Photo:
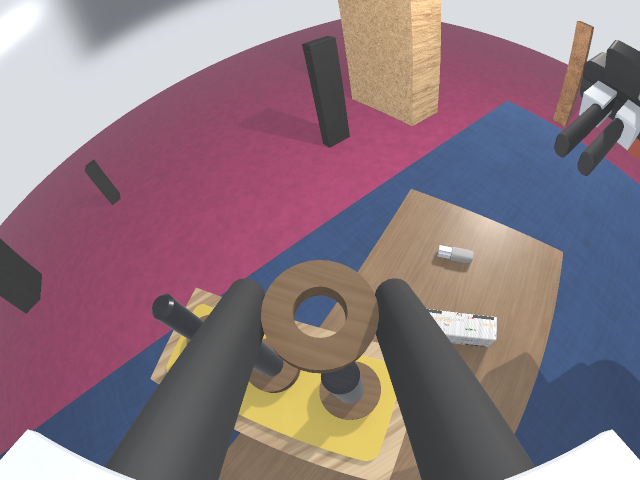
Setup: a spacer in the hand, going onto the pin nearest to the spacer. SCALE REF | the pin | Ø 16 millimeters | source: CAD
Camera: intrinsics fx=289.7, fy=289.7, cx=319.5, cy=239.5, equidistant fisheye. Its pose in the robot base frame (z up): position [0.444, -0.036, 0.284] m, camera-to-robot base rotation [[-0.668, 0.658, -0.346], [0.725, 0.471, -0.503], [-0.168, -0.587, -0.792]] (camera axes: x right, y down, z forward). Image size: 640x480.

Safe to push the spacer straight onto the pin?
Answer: No. Swing the spacer's rear end 10° left and 2° toward the top of the picture, pivoting on its leading end. Shift the spacer 2.8 mm right and 13.2 mm toward the bottom of the picture. Then slide it straight on.

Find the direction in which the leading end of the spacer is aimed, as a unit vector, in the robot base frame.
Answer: [0.08, -0.15, -0.98]

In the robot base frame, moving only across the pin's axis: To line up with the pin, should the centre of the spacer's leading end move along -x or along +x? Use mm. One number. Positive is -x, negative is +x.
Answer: -7.8

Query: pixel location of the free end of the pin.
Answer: [339, 374]

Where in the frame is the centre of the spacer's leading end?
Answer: [320, 318]

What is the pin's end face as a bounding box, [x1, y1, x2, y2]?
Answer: [324, 360, 354, 389]

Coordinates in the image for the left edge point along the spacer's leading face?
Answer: [265, 318]

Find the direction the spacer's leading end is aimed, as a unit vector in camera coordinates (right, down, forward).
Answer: [0.00, 0.56, 0.83]

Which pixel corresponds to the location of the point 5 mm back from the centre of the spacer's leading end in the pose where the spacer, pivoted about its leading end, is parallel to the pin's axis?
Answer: [317, 313]

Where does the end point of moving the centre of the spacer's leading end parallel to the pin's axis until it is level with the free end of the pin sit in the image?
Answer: [332, 344]
